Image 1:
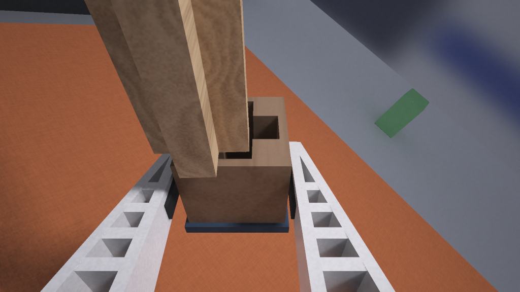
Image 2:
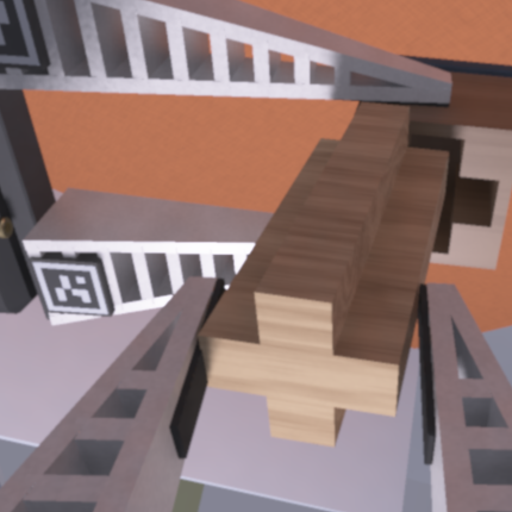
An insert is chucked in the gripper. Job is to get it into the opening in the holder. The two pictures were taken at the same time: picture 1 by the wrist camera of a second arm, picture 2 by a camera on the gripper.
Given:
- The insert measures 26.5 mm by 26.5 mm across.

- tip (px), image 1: (203, 140)
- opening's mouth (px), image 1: (234, 126)
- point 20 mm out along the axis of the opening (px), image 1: (230, 71)
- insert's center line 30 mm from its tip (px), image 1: (180, 43)
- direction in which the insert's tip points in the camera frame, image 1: [0.01, 0.67, 0.74]
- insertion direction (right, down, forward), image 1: [0.00, 0.72, 0.70]
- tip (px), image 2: (383, 166)
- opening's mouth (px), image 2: (429, 197)
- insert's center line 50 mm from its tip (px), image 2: (322, 316)
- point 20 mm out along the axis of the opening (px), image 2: (423, 248)
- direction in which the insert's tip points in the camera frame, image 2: [0.18, -0.60, 0.78]
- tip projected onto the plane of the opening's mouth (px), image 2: (385, 158)
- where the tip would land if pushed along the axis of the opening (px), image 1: (205, 148)

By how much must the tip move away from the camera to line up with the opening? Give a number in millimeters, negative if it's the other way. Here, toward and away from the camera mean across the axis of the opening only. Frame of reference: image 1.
8

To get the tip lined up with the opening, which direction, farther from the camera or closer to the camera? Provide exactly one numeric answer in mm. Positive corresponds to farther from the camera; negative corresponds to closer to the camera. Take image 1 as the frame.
8

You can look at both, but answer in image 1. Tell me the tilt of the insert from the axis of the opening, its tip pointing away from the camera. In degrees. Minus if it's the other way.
4

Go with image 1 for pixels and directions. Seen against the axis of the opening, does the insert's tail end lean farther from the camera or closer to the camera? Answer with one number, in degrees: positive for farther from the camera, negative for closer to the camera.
-4

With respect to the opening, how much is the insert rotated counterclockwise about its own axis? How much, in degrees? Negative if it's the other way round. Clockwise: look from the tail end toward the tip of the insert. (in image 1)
1

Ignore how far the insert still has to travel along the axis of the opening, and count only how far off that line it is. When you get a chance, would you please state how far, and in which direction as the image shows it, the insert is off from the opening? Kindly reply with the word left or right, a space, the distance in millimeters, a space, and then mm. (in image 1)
left 10 mm

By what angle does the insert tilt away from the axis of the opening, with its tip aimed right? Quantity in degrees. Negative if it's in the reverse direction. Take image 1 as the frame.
1

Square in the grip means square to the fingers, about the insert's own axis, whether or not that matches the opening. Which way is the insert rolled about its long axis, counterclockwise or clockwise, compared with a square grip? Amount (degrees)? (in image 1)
0 degrees
